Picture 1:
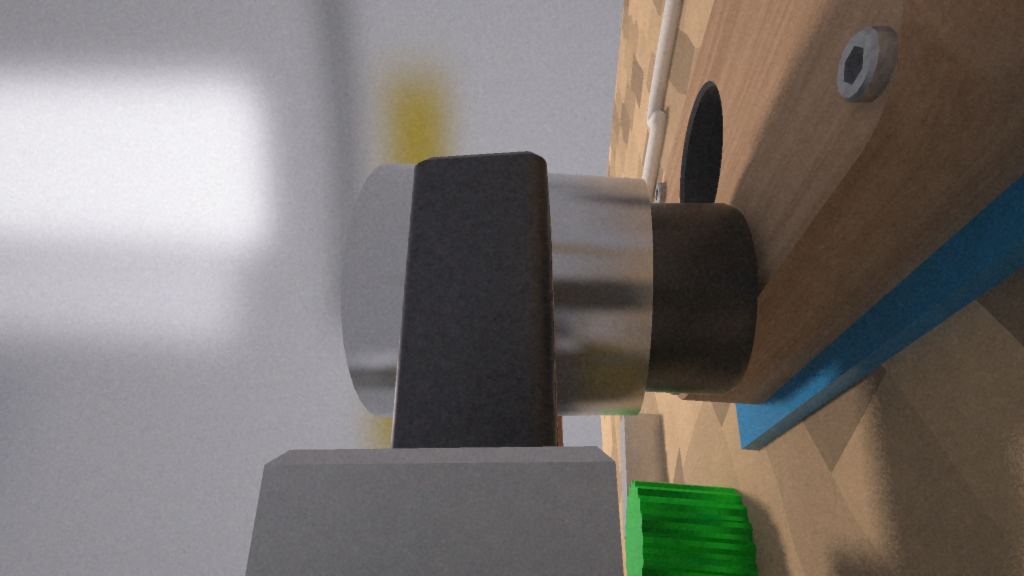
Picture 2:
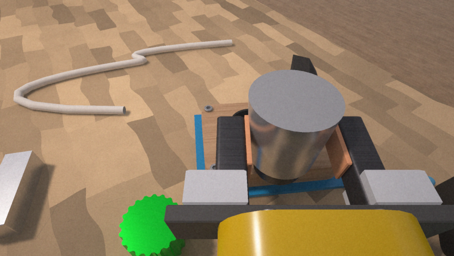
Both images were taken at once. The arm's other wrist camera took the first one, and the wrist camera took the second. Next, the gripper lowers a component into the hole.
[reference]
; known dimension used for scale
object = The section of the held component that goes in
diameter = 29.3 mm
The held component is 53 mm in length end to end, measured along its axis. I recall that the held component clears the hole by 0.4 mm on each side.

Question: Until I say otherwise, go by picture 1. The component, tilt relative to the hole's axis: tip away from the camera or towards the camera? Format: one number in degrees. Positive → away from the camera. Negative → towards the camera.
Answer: -2
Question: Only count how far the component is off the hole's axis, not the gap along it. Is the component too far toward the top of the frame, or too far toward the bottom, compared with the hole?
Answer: Too far toward the bottom
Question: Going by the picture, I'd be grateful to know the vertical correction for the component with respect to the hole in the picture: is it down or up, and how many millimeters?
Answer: Up, 22.9 mm
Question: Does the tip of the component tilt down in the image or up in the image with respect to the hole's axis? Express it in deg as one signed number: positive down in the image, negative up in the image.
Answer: -1
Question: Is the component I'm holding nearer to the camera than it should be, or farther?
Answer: It's nearer than it should be.
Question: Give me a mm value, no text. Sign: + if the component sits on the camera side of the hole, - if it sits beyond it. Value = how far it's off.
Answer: 27.8
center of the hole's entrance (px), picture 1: (698, 165)
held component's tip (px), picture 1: (727, 299)
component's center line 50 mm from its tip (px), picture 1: (413, 290)
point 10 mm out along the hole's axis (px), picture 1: (647, 164)
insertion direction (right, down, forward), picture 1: [1.00, 0.05, -0.08]
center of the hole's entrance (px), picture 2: (252, 124)
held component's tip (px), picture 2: (276, 164)
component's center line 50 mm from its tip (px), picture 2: (294, 101)
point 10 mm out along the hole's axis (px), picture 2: (254, 113)
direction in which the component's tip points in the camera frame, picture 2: [0.00, 0.67, 0.74]
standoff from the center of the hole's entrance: 0.7 mm
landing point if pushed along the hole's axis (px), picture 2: (276, 165)
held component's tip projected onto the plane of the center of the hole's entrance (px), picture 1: (732, 299)
